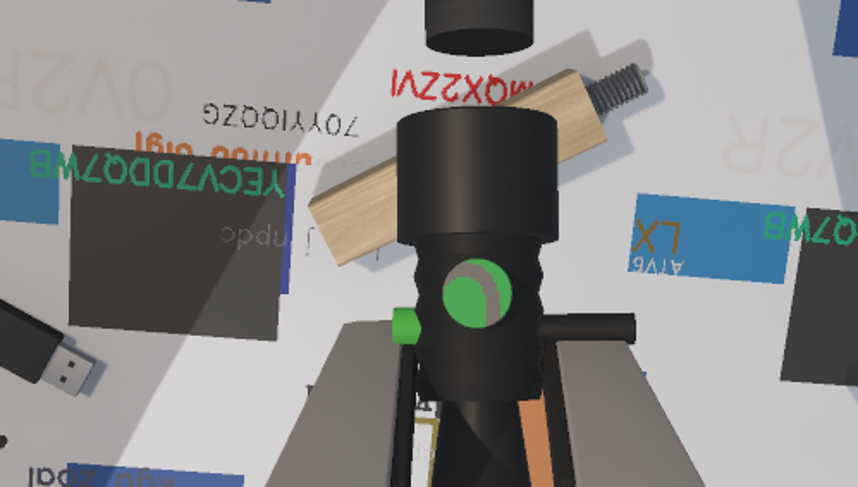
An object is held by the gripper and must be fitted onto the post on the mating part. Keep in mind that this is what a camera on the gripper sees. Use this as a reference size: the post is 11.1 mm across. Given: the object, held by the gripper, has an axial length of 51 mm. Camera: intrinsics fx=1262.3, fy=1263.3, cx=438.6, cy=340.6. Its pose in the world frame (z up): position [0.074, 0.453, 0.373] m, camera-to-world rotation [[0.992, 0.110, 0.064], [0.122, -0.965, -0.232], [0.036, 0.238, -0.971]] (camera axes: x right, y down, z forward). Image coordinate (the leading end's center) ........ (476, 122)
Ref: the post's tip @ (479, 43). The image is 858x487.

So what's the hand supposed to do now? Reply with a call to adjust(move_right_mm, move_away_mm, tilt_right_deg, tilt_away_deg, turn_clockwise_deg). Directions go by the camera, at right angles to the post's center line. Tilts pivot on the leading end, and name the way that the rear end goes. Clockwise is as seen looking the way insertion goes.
adjust(0.4, 0.0, 0, 0, 0)
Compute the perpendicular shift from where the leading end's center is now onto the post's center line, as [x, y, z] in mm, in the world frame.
[0.4, 0.1, 0.0]
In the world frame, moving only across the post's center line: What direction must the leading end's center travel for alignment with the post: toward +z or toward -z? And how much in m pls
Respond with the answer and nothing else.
0.0000 m
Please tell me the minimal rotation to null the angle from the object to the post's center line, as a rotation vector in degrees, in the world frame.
[0, 0, 0]
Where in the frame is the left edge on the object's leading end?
(396, 123)
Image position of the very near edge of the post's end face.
(479, 28)
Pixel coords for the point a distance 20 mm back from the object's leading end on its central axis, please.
(478, 317)
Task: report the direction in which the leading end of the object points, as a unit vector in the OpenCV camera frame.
[-0.01, -1.00, 0.03]
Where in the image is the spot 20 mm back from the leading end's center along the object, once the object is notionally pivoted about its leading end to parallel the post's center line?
(478, 317)
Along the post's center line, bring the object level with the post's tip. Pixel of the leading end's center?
(475, 43)
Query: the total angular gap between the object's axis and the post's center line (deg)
0
